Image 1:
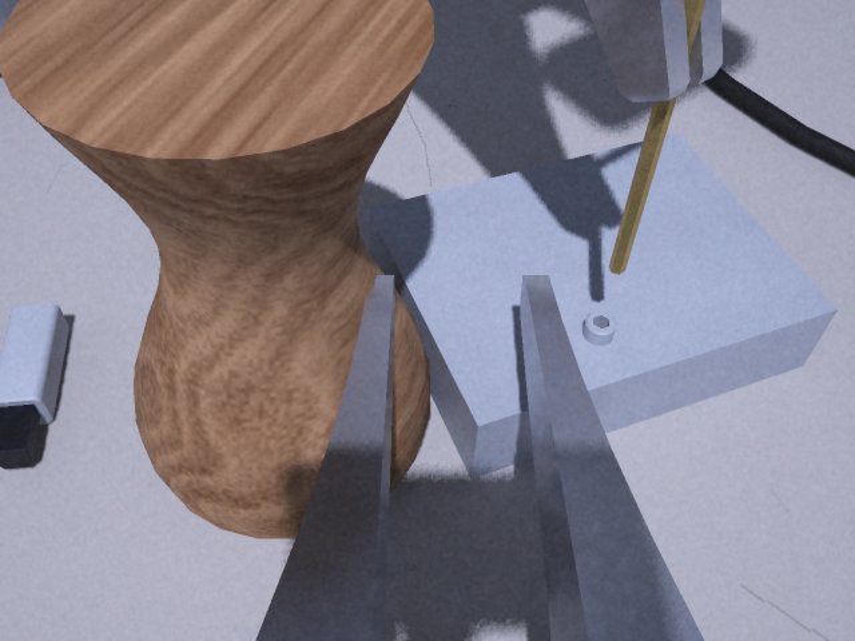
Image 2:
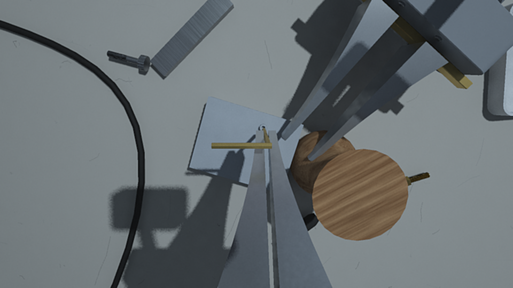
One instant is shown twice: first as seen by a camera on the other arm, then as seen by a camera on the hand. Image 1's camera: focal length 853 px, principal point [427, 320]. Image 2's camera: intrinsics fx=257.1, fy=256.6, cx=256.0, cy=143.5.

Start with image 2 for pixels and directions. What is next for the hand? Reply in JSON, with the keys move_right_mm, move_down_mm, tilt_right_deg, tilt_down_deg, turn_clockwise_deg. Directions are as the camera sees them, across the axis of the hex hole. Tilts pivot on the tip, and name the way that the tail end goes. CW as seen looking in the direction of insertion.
{"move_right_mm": 0.0, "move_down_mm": 0.1, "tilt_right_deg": 0, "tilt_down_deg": 0, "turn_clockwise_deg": 17}
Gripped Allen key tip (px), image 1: [616, 269]
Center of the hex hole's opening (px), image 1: [601, 321]
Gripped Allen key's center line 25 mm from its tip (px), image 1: [643, 175]
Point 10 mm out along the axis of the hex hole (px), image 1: [610, 291]
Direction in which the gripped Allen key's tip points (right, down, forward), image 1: [-0.03, 0.64, 0.77]
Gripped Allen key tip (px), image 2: [263, 129]
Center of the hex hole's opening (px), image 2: [263, 127]
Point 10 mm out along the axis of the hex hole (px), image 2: [263, 129]
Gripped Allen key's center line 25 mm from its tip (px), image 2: [264, 133]
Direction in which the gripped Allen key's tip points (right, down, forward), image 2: [0.00, -0.15, 0.99]
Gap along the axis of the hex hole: 16.9 mm
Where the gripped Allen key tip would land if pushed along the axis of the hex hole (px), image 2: [263, 127]
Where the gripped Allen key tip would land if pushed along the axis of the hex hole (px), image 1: [601, 322]

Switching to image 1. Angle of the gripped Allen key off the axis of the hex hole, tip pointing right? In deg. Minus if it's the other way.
0
